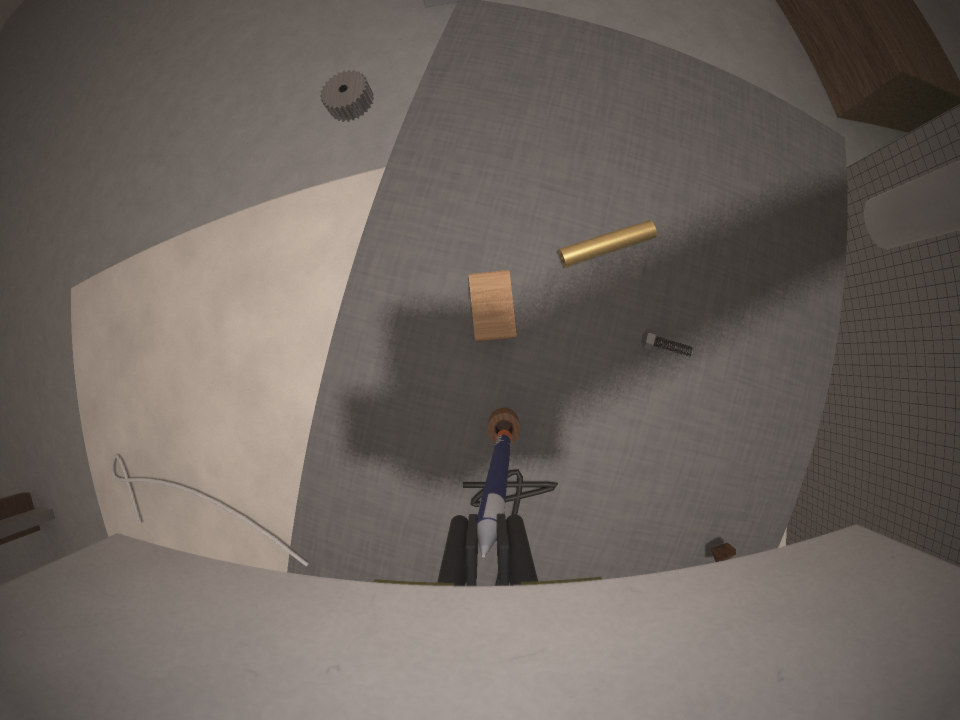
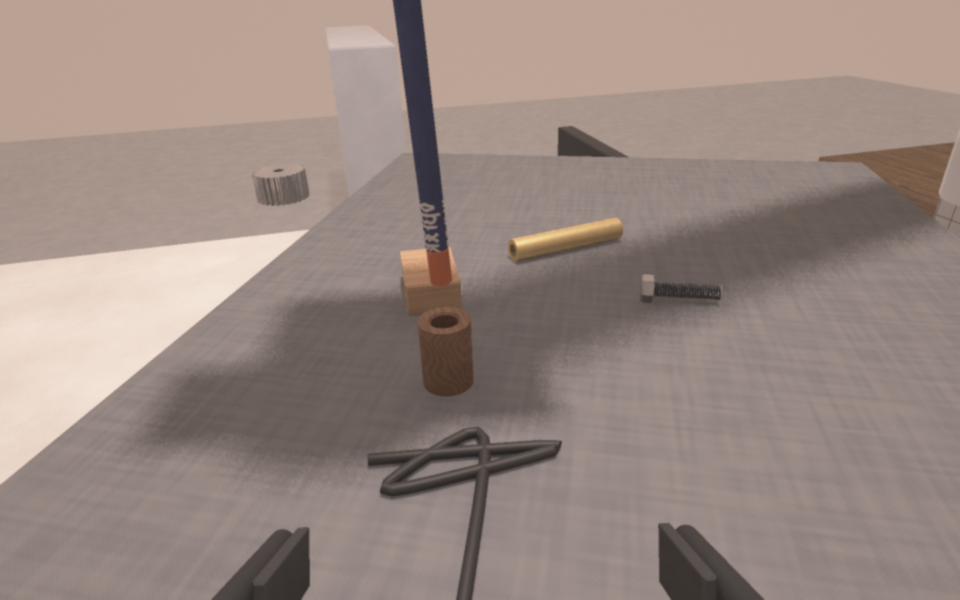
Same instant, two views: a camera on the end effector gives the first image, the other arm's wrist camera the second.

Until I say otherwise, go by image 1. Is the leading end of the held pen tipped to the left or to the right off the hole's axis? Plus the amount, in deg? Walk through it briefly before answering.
Leading end at (504, 436)
50 mm back along its center line: (500, 458)
If it were straight, that would be at (505, 455)
The difference has a component of 4.6 px to the left
At about 2.09 px/mm, that's 4.6 / 2.09 = 2.2 mm
Its tail end leans asin(2.2 / 50) = 3° that way, so its leading end points to the right
Answer: right, 3°

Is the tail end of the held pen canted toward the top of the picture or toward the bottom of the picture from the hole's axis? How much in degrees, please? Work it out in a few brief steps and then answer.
Leading end at (504, 436)
50 mm back along its center line: (500, 458)
If it were straight, that would be at (505, 455)
The difference has a component of 2.8 px toward the bottom of the picture
At about 2.02 px/mm, that's 2.8 / 2.02 = 1.4 mm
Its tail end leans asin(1.4 / 50) = 2° that way, so its leading end points toward the top of the picture
Answer: down, 2°
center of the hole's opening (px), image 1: (504, 429)
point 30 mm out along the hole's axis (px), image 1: (504, 438)
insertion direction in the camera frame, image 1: [0.04, -0.01, 1.00]
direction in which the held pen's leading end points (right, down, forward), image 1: [0.08, -0.03, 1.00]
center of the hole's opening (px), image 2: (444, 320)
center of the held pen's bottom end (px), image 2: (441, 282)
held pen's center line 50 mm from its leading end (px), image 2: (425, 152)
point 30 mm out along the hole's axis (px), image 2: (439, 250)
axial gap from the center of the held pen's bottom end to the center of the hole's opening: 17.1 mm
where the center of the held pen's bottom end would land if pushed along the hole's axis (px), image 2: (444, 321)
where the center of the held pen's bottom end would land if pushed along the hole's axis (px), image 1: (504, 431)
